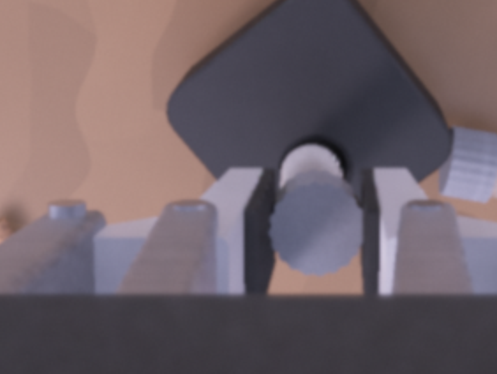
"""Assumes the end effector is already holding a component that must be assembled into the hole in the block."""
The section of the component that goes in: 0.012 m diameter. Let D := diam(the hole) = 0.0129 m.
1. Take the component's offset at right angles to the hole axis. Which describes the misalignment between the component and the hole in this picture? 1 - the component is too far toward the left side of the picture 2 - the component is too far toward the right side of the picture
1
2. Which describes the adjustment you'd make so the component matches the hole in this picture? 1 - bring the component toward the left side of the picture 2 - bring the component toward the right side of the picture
2
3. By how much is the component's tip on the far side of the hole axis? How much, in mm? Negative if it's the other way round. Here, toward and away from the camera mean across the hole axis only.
0.2
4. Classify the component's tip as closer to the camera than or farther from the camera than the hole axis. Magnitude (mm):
Farther, 0.2 mm
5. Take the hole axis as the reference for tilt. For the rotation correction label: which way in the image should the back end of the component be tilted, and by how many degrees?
Left, 2°
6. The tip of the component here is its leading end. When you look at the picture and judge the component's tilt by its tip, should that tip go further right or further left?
The tip should go further right.
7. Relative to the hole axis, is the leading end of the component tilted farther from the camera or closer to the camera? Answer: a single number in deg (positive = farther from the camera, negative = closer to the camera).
8
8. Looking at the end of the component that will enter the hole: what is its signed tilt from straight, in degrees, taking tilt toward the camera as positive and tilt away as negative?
-8°
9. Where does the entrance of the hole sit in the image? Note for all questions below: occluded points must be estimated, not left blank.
[316, 170]
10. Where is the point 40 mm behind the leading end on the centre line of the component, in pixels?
[317, 226]
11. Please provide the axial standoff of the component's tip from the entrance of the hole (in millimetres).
1.8 mm
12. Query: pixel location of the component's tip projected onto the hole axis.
[315, 173]
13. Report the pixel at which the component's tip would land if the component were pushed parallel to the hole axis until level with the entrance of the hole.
[311, 171]
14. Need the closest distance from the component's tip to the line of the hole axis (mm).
1.0 mm
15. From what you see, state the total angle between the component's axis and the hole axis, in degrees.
8°
